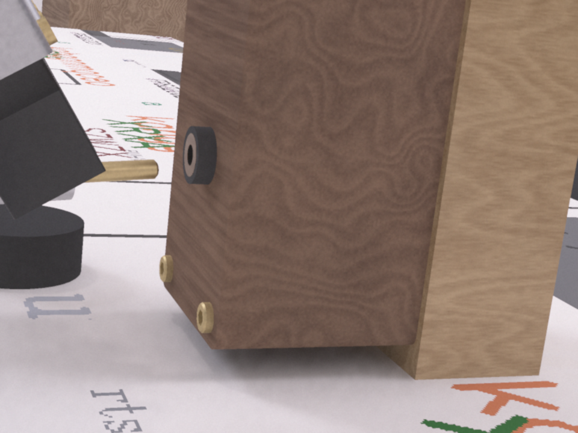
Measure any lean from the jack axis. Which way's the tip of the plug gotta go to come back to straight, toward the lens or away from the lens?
Toward
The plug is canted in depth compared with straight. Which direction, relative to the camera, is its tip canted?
Away from the camera
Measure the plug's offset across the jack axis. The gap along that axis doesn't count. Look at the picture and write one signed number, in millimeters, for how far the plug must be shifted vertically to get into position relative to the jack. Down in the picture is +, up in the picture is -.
-3.1 mm
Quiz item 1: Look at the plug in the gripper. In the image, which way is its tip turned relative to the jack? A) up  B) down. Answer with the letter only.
A
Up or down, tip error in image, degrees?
Up 5°
